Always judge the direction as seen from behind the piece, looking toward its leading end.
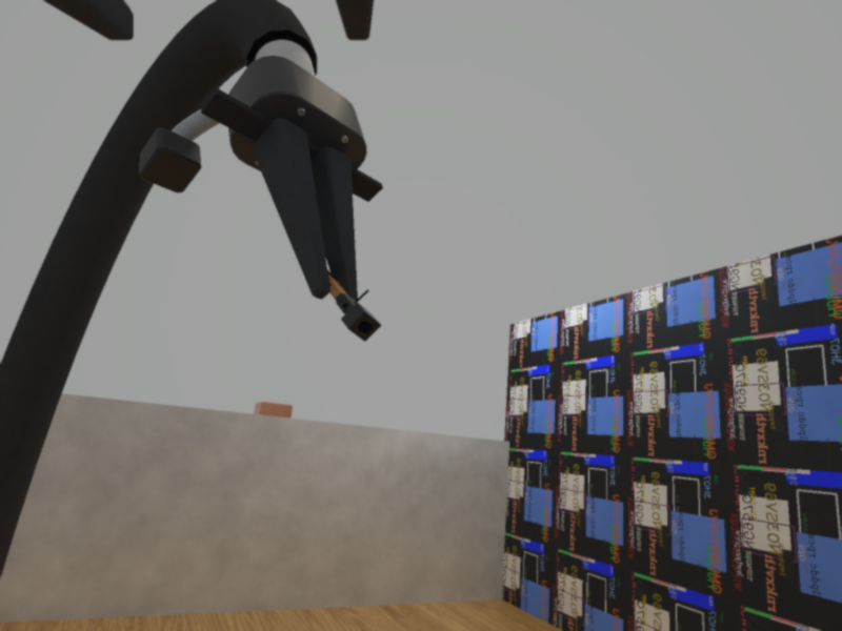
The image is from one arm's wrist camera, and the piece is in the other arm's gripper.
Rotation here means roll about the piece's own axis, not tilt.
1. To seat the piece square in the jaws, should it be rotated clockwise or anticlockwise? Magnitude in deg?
16.6° clockwise
